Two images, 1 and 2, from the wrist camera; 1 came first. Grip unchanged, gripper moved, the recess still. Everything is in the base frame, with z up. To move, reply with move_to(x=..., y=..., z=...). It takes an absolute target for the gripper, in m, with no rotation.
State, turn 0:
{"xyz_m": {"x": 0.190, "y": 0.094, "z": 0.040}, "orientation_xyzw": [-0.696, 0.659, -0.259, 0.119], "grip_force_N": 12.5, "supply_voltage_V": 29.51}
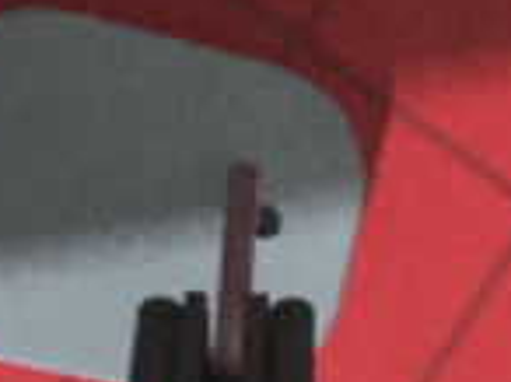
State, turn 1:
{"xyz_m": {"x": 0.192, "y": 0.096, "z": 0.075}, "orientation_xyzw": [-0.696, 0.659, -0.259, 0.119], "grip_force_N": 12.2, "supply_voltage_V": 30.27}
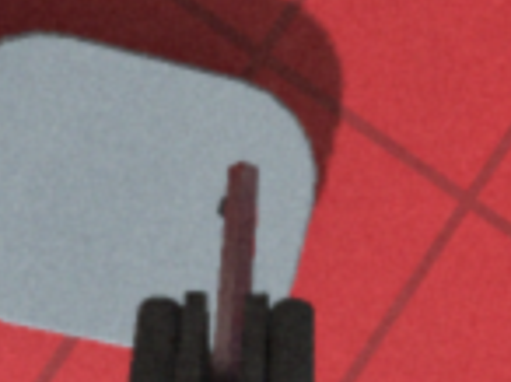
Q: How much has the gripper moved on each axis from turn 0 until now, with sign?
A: {"x": 0.002, "y": 0.002, "z": 0.035}

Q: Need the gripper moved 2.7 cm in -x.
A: move_to(x=0.165, y=0.096, z=0.075)
